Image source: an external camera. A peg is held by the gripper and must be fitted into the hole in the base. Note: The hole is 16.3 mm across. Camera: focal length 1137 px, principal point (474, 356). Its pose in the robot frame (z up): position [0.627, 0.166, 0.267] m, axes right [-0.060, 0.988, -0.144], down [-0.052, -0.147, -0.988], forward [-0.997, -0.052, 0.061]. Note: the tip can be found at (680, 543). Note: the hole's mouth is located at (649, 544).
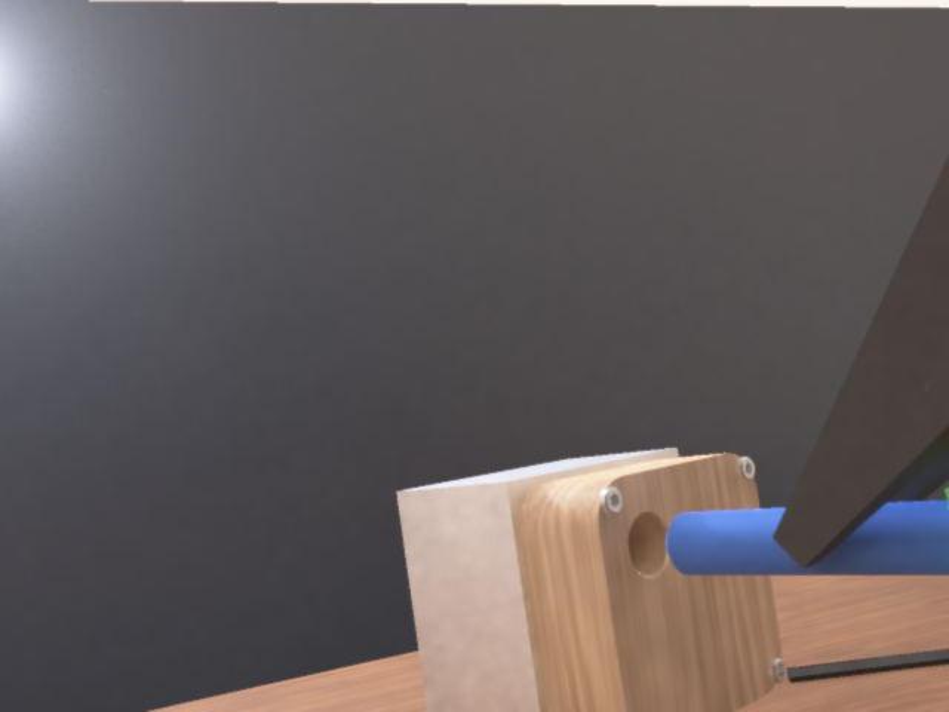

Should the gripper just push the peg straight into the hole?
Yes. It's lined up and straight, so guide it straight in.
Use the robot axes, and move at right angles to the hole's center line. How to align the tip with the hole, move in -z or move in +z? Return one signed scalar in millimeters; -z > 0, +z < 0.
0.0
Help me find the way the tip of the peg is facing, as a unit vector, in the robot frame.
[-0.69, -0.73, 0.01]
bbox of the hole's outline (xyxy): [629, 513, 668, 575]
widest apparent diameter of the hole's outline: 62 px
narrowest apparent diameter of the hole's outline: 39 px
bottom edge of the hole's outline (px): (651, 575)
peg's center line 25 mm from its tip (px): (763, 541)
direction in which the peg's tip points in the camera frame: [-0.68, 0.14, 0.72]
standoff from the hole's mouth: 10.1 mm
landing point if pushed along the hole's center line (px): (649, 544)
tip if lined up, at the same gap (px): (680, 543)
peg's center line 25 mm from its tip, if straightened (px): (764, 541)
